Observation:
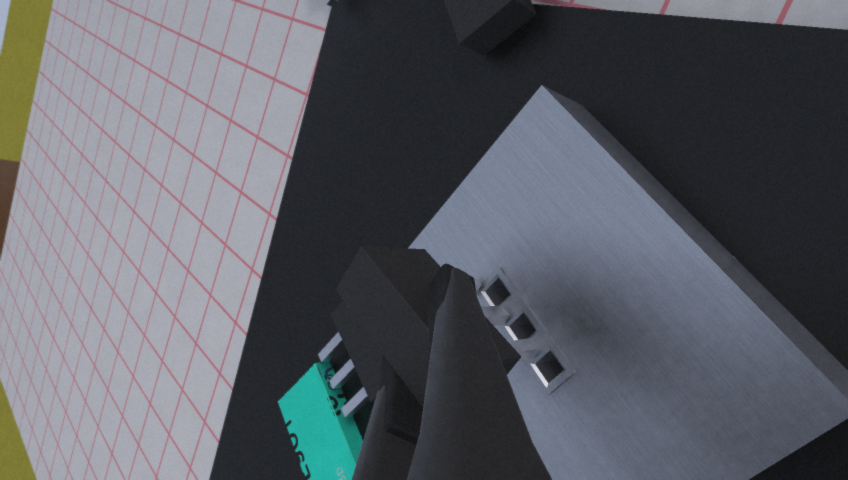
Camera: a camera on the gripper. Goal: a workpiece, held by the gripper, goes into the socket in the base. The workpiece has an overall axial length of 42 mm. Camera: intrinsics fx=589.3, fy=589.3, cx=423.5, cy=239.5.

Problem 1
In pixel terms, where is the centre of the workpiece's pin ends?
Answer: (502, 315)

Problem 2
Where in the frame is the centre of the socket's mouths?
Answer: (520, 328)

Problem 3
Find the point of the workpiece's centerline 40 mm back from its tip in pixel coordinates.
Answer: (398, 324)

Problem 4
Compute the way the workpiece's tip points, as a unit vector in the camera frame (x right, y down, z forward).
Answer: [0.66, 0.05, 0.75]

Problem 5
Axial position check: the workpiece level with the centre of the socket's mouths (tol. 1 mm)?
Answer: yes

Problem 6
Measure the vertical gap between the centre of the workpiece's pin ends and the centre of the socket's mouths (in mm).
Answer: 0.6 mm

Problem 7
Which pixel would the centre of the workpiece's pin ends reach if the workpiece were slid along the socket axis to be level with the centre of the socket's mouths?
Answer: (503, 315)

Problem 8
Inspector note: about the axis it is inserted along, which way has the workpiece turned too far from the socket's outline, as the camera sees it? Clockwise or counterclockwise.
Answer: counterclockwise

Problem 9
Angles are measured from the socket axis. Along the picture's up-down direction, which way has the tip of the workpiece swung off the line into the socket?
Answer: Upward

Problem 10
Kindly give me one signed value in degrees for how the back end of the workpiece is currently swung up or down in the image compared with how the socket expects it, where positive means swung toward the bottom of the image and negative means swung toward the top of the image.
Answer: +2°

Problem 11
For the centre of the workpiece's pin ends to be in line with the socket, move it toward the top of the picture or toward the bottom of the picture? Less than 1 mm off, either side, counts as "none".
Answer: down

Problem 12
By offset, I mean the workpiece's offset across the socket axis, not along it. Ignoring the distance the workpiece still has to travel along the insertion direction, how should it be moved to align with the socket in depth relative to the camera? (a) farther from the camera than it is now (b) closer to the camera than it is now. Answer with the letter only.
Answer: b

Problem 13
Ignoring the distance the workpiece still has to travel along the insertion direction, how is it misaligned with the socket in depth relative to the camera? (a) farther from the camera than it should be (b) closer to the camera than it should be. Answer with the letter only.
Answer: a

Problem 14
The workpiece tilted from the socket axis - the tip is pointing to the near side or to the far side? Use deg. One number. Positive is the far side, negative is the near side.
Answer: +1

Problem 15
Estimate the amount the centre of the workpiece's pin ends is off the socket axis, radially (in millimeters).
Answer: 6.3 mm
